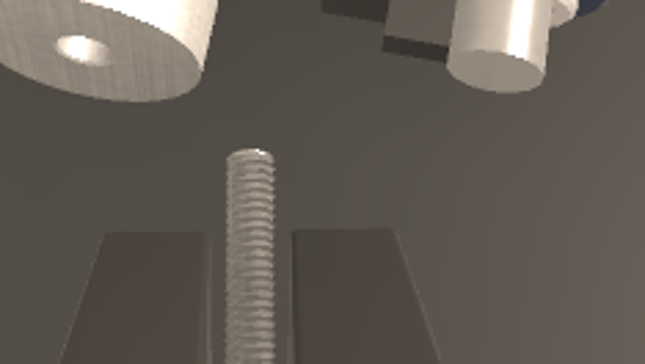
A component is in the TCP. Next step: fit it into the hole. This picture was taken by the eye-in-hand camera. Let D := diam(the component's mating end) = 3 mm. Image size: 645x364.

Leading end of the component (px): (250,157)
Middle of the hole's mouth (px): (85,51)
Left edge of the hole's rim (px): (56,44)
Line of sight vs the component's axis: 70°
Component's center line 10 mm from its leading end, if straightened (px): (216,318)
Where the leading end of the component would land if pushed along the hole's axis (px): (262,101)
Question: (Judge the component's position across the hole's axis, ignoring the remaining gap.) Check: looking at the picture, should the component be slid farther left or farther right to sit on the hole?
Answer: Farther left
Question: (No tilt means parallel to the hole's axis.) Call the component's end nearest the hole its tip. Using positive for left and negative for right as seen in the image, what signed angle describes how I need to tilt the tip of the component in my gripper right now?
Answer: -11°
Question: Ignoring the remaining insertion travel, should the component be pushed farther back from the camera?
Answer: No.
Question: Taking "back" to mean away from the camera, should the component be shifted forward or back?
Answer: forward
